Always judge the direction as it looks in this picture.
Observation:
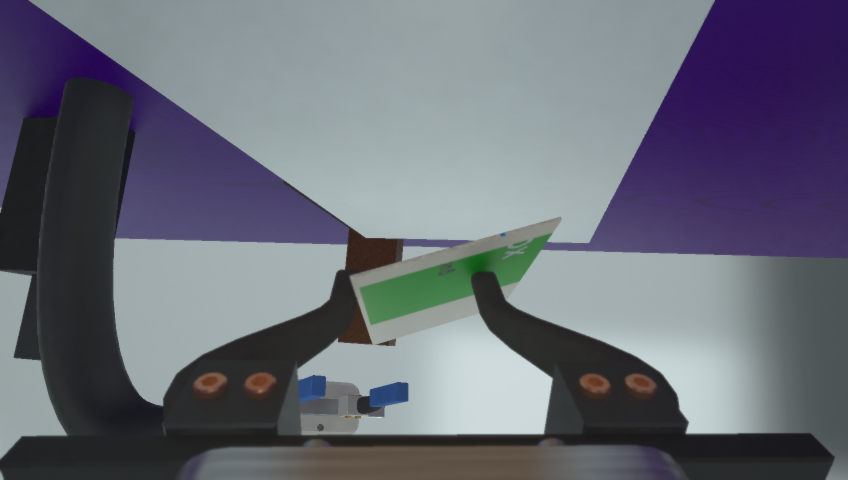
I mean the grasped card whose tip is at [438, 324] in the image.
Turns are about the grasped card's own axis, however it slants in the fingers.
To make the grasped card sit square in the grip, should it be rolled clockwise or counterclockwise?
clockwise

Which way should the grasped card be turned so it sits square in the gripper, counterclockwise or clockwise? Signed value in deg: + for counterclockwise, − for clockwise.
-17
